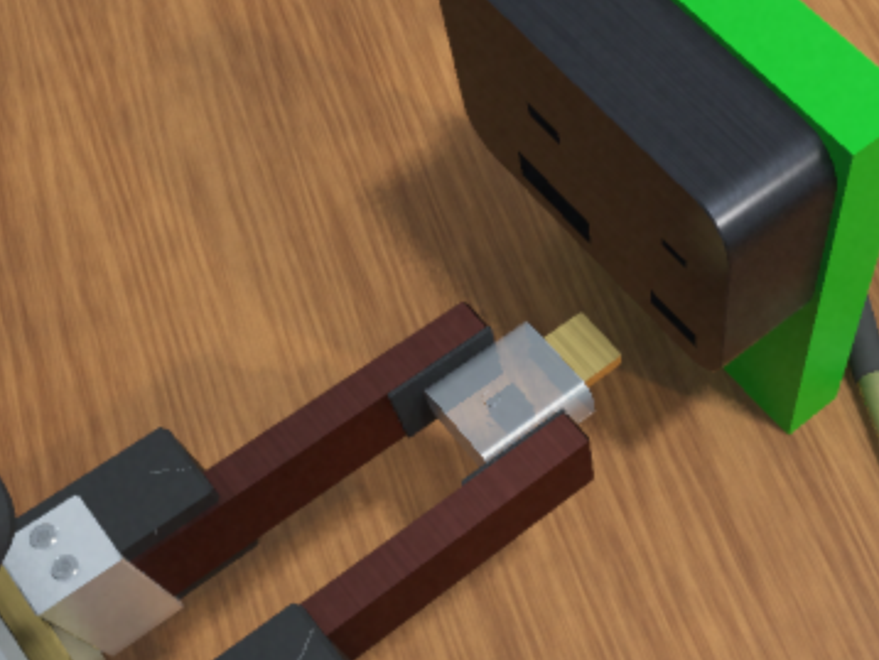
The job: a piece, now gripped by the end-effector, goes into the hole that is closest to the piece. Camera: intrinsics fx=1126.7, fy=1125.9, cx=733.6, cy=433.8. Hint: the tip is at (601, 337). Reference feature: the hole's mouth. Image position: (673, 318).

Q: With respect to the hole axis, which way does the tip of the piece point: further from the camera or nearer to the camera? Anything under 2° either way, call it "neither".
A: neither

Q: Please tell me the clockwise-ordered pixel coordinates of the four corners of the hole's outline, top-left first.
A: (650, 289), (696, 335), (695, 348), (651, 302)

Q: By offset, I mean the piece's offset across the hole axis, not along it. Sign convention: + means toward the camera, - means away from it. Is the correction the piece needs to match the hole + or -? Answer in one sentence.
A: The correction is -.

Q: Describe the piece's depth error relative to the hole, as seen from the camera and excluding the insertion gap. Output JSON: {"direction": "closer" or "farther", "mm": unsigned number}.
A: {"direction": "closer", "mm": 5}

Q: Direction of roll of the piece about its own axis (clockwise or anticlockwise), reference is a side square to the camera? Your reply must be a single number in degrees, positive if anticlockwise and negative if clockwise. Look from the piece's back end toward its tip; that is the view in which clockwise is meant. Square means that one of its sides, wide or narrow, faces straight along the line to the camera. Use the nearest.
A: 26

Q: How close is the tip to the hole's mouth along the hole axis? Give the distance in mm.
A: 18 mm

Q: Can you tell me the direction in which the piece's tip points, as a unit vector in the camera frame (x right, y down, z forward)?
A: [0.75, -0.58, 0.32]

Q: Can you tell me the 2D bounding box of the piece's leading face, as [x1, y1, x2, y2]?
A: [582, 313, 621, 361]

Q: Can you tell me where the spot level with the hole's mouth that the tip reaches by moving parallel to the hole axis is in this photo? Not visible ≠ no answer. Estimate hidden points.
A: (663, 293)

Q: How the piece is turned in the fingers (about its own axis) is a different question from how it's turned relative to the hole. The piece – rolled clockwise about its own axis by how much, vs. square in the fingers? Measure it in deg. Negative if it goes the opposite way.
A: 0
